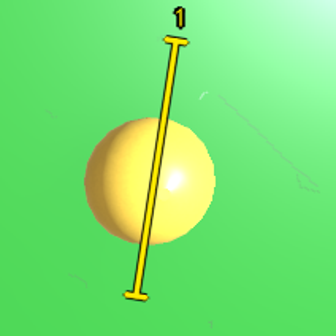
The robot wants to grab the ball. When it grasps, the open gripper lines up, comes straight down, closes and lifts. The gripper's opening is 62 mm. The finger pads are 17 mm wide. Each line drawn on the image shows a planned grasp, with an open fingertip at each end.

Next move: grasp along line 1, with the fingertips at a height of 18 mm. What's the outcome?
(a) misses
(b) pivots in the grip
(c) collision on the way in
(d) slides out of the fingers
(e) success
e
